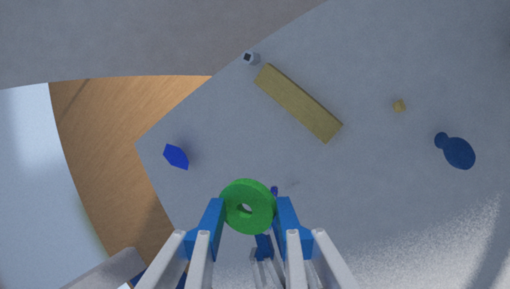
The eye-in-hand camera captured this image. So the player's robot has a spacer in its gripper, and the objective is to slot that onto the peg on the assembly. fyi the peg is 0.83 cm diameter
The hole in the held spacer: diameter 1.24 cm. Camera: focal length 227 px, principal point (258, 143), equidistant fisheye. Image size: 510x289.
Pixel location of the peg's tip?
(266, 231)
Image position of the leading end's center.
(249, 204)
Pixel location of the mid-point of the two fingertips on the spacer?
(250, 206)
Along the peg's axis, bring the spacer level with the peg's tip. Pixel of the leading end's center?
(252, 195)
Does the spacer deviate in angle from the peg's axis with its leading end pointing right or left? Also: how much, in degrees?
10.7° right
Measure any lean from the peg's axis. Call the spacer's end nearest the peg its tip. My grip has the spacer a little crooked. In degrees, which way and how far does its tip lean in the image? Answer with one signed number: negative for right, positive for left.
-10.7°
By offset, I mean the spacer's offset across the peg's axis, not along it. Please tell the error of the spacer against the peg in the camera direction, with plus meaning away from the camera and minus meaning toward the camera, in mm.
-32 mm
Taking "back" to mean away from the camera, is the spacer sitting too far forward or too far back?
too far forward
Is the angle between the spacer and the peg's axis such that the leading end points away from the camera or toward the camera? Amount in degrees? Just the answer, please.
3.2° toward
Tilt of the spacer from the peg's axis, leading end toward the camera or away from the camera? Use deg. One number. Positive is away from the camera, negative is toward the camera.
-3.2
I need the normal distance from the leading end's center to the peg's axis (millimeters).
37
